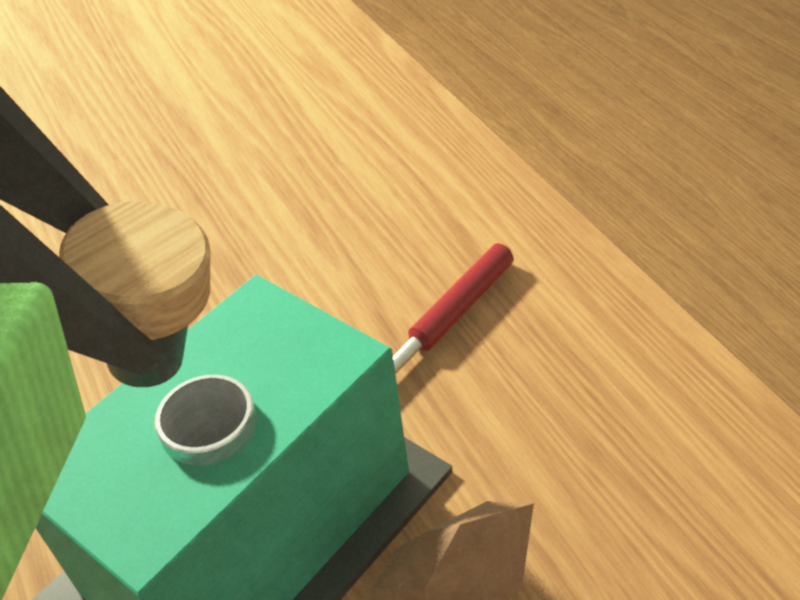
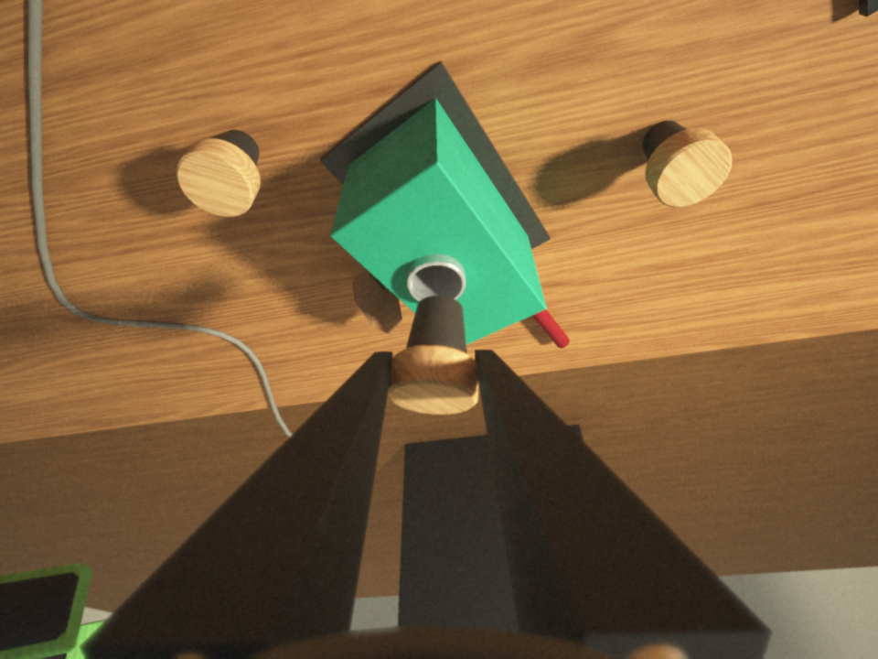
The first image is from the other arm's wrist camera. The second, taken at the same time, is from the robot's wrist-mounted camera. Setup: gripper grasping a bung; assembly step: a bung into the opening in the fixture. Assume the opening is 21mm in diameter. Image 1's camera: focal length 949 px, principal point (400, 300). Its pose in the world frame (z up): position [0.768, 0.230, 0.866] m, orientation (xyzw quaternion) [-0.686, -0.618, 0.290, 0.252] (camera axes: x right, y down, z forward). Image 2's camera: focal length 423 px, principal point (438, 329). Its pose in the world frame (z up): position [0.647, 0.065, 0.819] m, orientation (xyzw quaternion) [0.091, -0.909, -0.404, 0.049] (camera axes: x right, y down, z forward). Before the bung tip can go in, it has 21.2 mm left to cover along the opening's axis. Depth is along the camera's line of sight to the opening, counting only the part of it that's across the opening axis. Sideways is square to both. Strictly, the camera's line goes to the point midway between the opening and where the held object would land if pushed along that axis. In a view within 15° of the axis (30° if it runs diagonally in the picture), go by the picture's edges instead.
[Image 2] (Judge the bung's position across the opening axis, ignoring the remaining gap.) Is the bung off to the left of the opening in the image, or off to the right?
It's off to the right.
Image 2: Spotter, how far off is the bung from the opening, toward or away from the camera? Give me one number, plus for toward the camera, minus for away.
+8.0 mm
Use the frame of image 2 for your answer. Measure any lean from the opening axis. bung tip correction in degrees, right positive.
-5.3
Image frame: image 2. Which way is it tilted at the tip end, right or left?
right
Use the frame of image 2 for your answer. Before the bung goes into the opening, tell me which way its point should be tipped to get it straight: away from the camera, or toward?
Away
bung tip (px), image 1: (145, 358)
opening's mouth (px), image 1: (203, 411)
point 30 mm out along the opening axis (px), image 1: (171, 325)
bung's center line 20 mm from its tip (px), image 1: (139, 296)
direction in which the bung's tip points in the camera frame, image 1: [-0.14, 0.68, 0.72]
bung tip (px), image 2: (440, 308)
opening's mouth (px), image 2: (436, 285)
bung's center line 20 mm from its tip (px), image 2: (435, 359)
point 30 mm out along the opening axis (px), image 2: (437, 342)
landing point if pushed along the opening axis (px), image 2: (439, 270)
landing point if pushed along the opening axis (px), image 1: (169, 417)
